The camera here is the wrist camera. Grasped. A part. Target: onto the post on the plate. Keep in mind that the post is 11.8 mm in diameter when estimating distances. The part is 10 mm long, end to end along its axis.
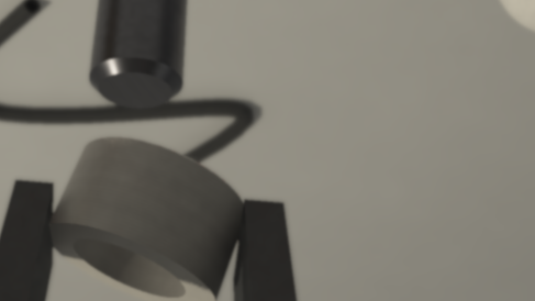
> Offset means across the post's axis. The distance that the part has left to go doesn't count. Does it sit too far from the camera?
No.
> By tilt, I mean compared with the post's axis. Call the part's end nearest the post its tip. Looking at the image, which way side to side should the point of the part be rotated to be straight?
Left
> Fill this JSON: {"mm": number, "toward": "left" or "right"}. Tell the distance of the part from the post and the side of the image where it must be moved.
{"mm": 4.1, "toward": "left"}
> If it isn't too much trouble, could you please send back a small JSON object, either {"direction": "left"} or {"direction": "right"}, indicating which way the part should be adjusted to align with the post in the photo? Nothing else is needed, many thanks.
{"direction": "left"}
